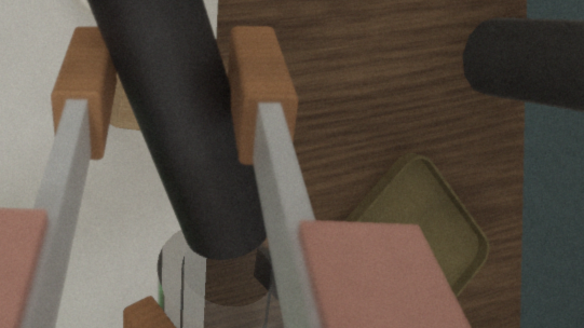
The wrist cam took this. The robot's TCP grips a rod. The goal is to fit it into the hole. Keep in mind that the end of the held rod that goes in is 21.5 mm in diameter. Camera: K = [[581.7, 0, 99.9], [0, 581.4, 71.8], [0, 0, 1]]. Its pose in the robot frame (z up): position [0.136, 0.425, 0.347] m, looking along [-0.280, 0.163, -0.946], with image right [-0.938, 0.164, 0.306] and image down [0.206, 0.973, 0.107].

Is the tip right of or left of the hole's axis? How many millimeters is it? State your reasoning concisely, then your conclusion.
Tip at (229,231), hole at (226,269)
Gap along the axis ≈ 12.8 mm
Pushed straight in, it lands at (226,268)
Its miss has a component of 0.4 px left
Scale that way ≈ 4.05 px/mm
Offset = 0.4 / 4.05 = 0.1 mm
=> Left, 0.1 mm

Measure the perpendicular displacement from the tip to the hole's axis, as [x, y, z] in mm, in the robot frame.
[0.1, 0.1, 0.3]

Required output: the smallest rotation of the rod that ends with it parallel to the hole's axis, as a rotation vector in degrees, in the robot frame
[-8, -6, -15]
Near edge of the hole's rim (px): (224,305)
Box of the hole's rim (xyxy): [182, 236, 273, 306]
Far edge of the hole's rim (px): (229,237)
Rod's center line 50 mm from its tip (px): (166,59)
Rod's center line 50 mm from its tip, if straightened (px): (243,48)
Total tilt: 18 deg
